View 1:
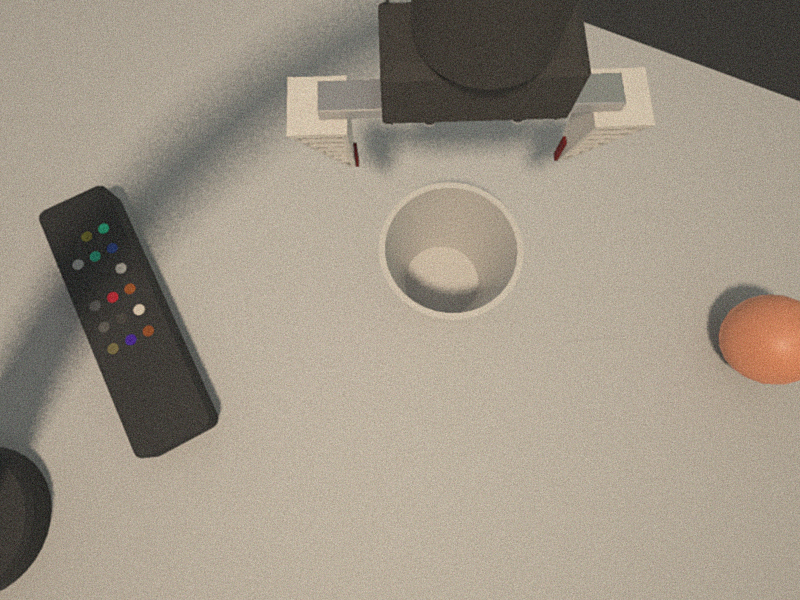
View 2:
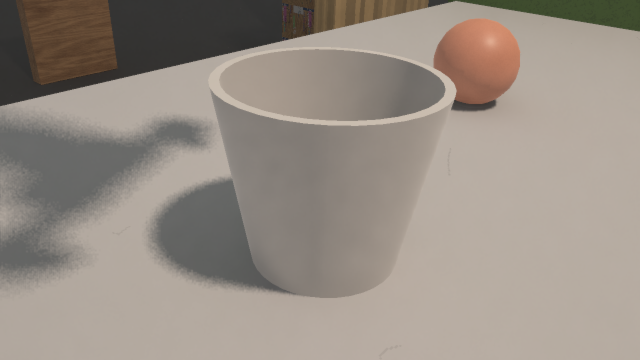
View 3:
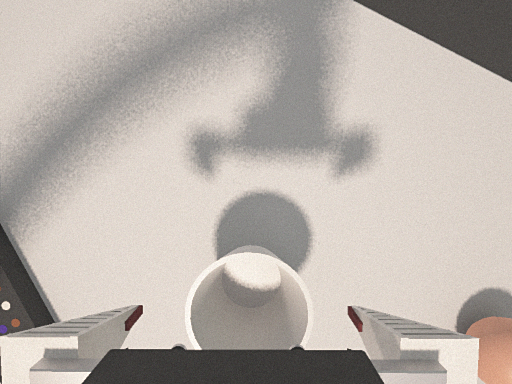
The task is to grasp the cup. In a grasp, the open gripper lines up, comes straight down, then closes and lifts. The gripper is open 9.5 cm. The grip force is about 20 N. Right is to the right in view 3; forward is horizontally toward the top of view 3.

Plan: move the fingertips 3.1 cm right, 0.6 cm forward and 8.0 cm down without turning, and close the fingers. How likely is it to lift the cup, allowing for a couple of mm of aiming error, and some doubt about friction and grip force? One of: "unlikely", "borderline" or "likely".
unlikely

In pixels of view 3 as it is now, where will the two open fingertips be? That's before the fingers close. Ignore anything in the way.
(226, 252) and (356, 252)

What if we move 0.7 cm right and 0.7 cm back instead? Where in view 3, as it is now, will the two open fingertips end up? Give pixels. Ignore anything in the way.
(158, 323) and (362, 323)

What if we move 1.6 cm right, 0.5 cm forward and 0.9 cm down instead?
(183, 290) and (374, 291)
